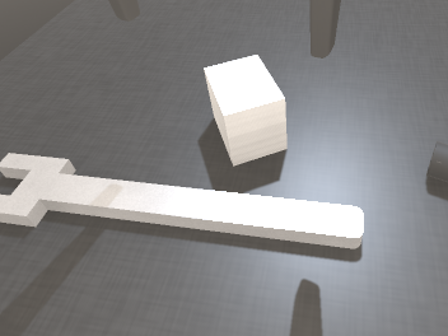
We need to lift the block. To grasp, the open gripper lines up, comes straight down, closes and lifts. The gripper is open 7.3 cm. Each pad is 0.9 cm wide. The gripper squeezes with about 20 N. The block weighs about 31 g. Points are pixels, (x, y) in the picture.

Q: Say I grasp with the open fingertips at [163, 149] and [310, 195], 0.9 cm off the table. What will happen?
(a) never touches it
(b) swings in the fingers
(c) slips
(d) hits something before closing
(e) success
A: a
